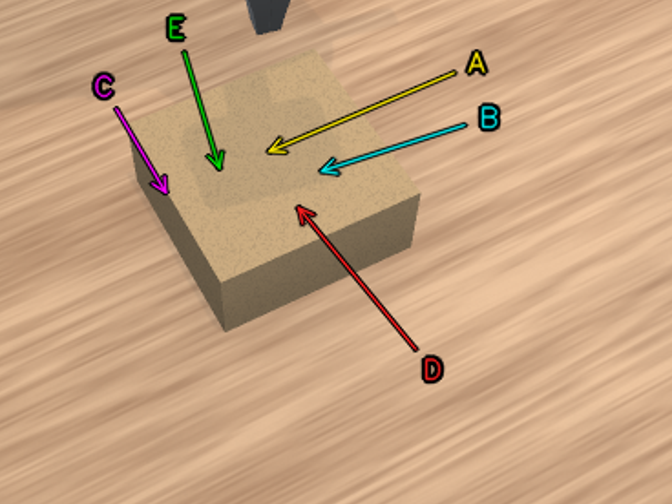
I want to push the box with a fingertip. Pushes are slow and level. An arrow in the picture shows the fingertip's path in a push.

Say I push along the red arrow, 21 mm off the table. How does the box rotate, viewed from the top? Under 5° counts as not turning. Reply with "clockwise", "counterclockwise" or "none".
none

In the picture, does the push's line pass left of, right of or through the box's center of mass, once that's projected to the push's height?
Through it

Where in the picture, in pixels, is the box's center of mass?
(270, 186)

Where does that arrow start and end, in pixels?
From (415, 349) to (298, 208)
